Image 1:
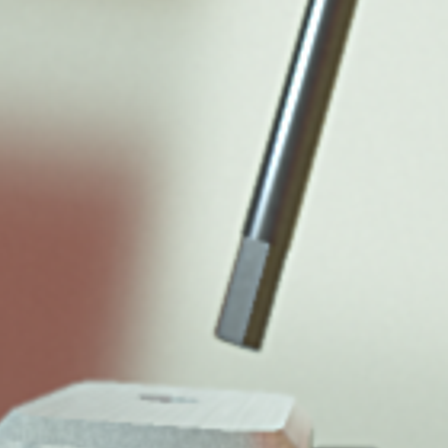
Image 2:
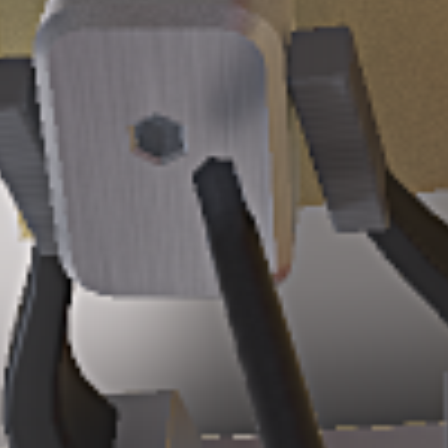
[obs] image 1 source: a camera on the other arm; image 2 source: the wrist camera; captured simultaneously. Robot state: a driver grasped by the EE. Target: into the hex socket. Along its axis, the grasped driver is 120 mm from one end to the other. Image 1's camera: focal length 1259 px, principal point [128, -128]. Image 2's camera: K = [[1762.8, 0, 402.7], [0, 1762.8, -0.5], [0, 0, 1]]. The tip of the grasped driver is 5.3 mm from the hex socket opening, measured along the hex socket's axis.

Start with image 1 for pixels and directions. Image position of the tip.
[236, 345]
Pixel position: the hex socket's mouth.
[167, 399]
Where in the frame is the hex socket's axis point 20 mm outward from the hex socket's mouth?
[174, 187]
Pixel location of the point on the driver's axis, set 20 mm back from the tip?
[292, 145]
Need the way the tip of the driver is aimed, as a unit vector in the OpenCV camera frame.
[-0.31, 0.92, -0.26]
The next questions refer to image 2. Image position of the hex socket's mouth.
[158, 139]
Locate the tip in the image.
[215, 174]
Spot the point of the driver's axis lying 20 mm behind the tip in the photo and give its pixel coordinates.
[248, 291]
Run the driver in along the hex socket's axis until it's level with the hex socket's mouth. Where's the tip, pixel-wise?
[220, 145]
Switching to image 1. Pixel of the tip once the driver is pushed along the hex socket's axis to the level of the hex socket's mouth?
[235, 404]
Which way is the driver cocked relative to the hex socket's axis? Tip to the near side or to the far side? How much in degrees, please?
Far side, 0.8°
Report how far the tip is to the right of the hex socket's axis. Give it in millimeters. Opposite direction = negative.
+6.6
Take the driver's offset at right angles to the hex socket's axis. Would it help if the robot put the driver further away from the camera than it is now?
Yes
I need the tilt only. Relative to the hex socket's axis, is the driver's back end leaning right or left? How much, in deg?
Right, 15.2°
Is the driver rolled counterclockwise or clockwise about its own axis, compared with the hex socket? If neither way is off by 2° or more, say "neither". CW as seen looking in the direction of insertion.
Counterclockwise
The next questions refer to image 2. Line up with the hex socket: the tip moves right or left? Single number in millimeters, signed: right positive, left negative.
-6.7
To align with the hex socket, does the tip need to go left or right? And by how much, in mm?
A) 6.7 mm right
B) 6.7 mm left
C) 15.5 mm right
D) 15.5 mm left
B
